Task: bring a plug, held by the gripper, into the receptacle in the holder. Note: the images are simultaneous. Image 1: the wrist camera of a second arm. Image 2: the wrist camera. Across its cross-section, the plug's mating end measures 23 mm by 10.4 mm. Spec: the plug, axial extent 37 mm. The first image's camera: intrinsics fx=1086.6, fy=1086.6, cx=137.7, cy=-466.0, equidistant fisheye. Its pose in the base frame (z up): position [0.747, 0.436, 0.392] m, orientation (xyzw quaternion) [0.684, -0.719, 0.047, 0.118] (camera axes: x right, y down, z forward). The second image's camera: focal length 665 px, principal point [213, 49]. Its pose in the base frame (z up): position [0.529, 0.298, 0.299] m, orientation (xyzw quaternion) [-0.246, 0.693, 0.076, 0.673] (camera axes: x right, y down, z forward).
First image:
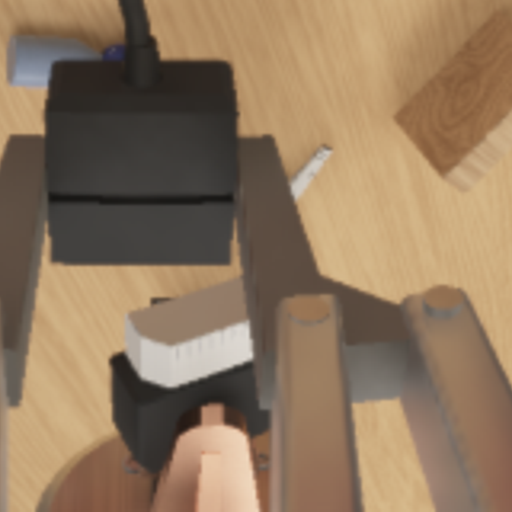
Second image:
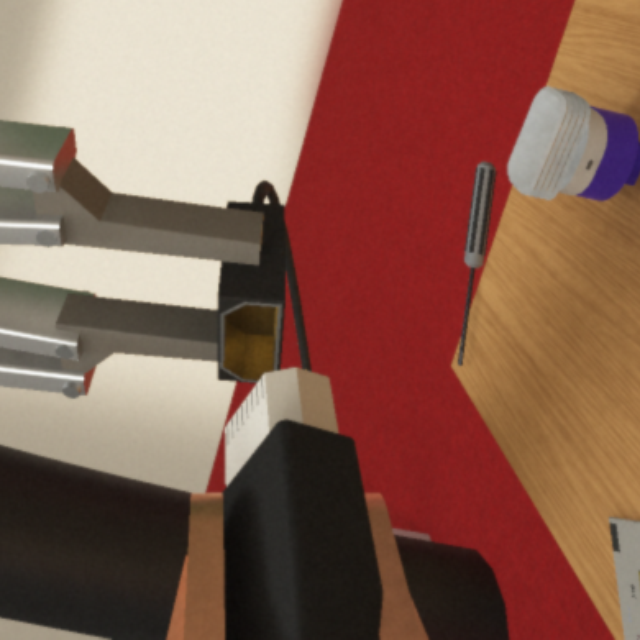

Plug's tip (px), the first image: [202, 312]
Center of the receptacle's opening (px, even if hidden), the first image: [140, 239]
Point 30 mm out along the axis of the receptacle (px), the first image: [140, 368]
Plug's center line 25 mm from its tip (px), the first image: [199, 397]
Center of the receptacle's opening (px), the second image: [249, 343]
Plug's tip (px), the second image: [271, 407]
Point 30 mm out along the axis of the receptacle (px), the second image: [242, 496]
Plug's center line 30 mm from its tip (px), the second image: [288, 617]
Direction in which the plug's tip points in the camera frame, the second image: [0.00, -0.47, 0.88]
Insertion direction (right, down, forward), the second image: [0.09, -0.48, 0.88]
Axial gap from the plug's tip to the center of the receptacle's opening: 20.3 mm
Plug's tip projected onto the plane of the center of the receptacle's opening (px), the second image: [272, 312]
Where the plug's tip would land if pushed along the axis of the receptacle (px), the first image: [206, 222]
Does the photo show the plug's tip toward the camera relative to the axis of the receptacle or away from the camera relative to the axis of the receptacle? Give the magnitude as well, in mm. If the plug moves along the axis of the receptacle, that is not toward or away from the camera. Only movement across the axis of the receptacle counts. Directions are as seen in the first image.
Away, 4.7 mm
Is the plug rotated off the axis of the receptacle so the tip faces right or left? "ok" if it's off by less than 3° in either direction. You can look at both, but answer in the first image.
ok
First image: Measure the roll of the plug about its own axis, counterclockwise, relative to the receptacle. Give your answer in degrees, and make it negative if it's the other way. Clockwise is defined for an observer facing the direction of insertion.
-24
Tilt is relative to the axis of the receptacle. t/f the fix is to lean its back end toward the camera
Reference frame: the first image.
true
